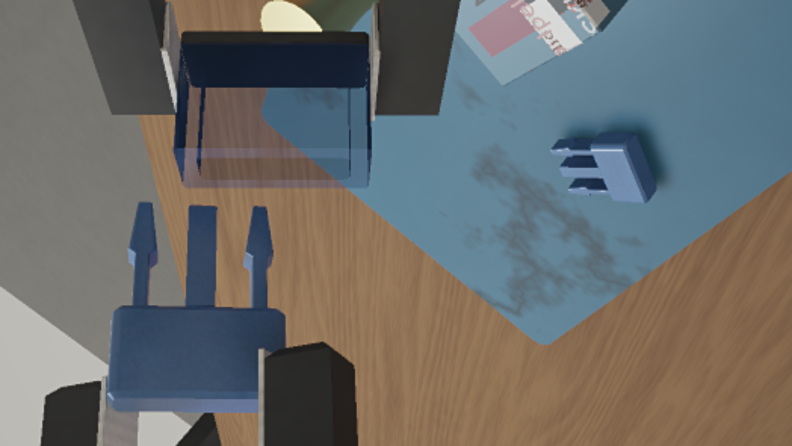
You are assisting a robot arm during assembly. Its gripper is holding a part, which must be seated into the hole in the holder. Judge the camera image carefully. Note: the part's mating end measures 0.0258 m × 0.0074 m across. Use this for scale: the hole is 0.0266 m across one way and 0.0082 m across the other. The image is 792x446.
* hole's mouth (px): (274, 169)
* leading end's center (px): (202, 213)
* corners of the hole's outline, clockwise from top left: (195, 158), (350, 158), (349, 179), (200, 179)
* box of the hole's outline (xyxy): [195, 158, 350, 179]
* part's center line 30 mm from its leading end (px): (198, 369)
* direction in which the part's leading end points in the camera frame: [-0.04, -0.90, 0.43]
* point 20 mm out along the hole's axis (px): (272, 276)
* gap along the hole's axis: 0.30 cm
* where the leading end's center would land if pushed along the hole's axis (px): (203, 198)

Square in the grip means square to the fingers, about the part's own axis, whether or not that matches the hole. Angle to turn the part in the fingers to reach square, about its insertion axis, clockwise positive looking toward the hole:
-31°

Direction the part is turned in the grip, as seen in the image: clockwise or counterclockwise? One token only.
clockwise

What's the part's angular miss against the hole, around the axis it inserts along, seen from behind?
8 degrees clockwise

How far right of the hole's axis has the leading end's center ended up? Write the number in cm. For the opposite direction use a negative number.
-1.25

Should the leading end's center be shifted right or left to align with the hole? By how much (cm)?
right, 1.25 cm

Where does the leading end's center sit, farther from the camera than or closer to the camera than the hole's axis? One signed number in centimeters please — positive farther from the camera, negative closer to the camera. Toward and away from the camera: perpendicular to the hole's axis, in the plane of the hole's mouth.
+1.31

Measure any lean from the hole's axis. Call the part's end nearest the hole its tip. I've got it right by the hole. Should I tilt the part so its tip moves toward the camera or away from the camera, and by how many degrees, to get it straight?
Tip toward the camera, 2°
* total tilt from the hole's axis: 3°
